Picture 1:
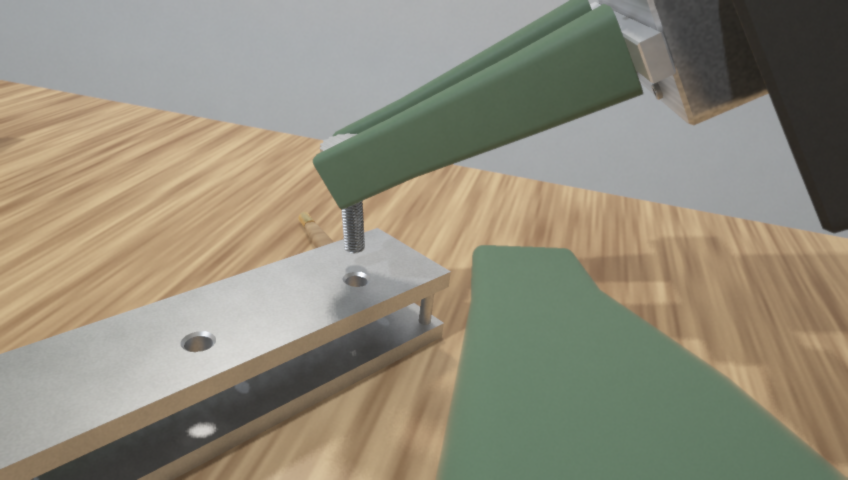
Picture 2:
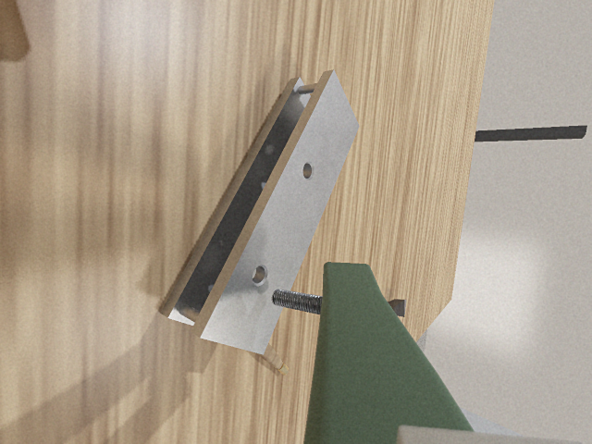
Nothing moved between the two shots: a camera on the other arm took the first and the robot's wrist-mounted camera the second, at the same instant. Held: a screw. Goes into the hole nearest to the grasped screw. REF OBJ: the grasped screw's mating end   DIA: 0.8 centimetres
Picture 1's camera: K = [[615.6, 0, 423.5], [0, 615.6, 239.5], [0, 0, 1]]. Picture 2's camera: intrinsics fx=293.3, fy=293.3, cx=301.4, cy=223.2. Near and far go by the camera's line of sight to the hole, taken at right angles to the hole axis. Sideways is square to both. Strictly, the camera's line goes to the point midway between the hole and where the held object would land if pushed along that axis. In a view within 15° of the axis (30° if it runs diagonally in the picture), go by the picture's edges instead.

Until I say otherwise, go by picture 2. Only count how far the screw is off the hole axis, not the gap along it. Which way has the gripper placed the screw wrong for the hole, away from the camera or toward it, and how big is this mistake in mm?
Away from the camera, 8 mm.
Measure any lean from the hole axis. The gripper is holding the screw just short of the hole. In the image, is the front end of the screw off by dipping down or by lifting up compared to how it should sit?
down
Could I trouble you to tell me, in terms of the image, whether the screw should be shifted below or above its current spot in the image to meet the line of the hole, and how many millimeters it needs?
Above, 7 mm
